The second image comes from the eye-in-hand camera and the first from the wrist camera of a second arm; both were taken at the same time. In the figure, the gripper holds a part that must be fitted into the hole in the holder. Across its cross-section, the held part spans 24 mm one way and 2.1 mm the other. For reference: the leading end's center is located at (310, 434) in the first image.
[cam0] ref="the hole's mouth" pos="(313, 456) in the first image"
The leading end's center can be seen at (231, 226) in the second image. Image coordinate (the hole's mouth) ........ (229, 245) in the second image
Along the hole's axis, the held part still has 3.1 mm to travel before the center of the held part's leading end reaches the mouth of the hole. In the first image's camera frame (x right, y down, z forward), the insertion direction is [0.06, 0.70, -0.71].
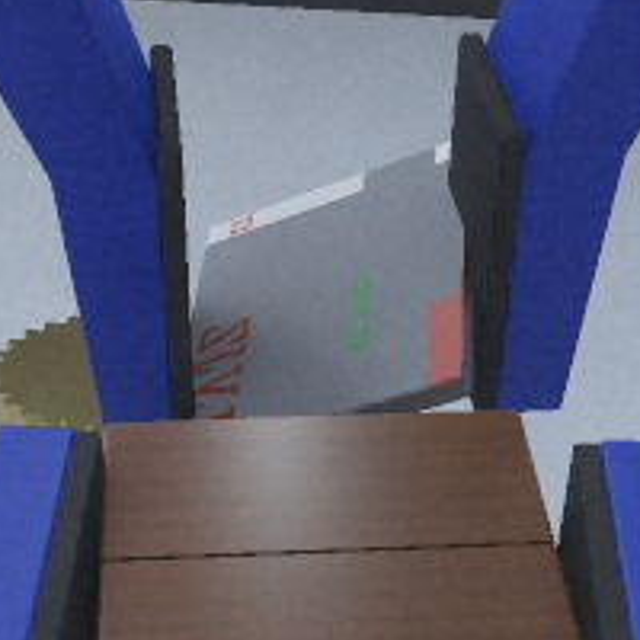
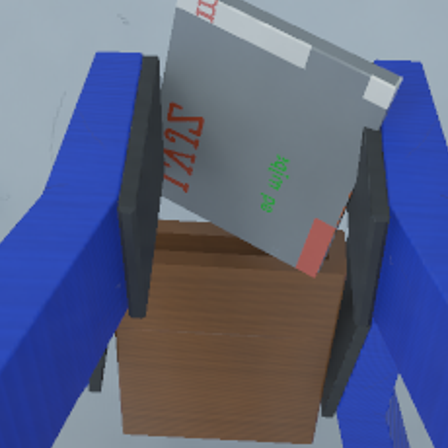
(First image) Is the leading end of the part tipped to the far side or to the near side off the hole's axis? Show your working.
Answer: Leading end at (310, 434)
30 mm back along its center line: (337, 205)
If it were straight, that would be at (286, 218)
The difference has a component of 9.1 px to the near side
At about 10.33 px/mm, that's 9.1 / 10.33 = 0.9 mm
Its tail end leans asin(0.9 / 30) = 2° that way, so its leading end points to the far side
=> far side
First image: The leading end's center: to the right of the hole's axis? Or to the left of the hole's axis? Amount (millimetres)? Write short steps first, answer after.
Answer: Leading end at (310, 434), hole at (313, 456)
Gap along the axis ≈ 3.1 mm
Pushed straight in, it lands at (313, 460)
Its miss has a component of 0.5 px right
Scale that way ≈ 14.05 px/mm
Offset = 0.5 / 14.05 = 0.0 mm
=> 0.0 mm
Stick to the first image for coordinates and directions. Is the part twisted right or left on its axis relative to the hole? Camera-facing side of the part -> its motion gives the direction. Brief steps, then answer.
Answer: Across its leading end, its midline runs from (166, 477) to (466, 387)
Matched to the hole, that would run from (147, 424) to (476, 443)
So it's rolled about 25° left
=> left
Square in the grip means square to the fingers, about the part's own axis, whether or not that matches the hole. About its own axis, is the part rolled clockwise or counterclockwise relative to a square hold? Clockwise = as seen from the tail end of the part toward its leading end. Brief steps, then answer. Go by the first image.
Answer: Across its leading end, its midline runs from (166, 477) to (466, 387)
Square in the fingers, that would run from (147, 424) to (476, 444)
So it's rolled about 25° clockwise
=> clockwise
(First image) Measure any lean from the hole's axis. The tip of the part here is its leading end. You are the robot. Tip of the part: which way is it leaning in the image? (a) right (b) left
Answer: b
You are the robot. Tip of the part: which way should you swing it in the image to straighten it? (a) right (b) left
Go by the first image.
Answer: a
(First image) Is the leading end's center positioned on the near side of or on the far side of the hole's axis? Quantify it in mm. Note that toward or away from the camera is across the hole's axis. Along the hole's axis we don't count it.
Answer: 0.4 mm to the far side
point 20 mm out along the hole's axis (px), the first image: (295, 299)
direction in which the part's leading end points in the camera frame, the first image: [-0.08, 0.73, -0.68]
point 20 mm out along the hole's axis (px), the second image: (236, 128)
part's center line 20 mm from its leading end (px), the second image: (264, 113)
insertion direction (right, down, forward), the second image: [-0.05, 0.71, 0.70]
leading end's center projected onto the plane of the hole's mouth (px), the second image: (230, 242)
